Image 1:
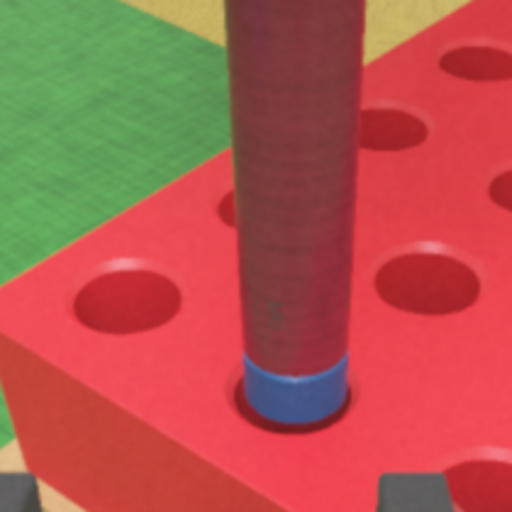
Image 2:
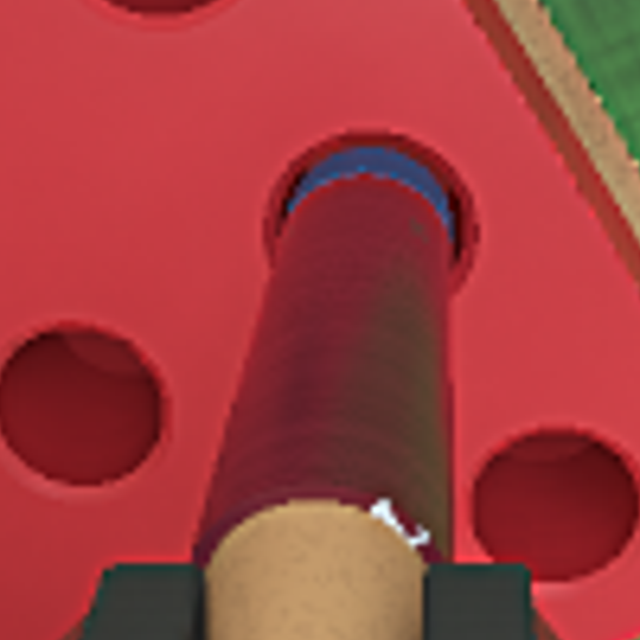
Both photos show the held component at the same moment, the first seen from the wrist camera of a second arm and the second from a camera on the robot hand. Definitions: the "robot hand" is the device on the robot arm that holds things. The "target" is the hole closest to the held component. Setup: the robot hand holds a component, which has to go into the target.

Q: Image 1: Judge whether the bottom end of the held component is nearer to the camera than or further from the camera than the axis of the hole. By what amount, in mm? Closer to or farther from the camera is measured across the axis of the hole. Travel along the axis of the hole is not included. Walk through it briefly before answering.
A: Image 1: leading end at (295, 392), hole at (292, 387)
Image 2: leading end at (369, 222), hole at (370, 234)
Let g be the gap along the axis, d the offset away from image 1's camera, and s the offset to the right in image 1
s ≈ 0.5 mm
In image 1 it looks -0.7 mm out along the axis: 0.75 g + 0.67 d = -0.7
In image 2 it looks -1.2 mm out along the axis: 0.32 g + 0.93 d - 0.17 s = -1.2
Solving: g = 0.2 mm, d = -1.3 mm
So: Nearer, 1.3 mm
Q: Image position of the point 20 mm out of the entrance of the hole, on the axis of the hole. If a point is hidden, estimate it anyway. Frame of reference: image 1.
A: (292, 291)
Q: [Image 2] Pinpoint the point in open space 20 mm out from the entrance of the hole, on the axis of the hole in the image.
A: (361, 298)
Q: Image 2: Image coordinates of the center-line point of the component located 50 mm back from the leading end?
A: (342, 416)
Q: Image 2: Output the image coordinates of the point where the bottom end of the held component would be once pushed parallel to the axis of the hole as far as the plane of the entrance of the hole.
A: (369, 222)
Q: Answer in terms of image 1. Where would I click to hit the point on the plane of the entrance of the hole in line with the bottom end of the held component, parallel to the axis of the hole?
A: (295, 392)
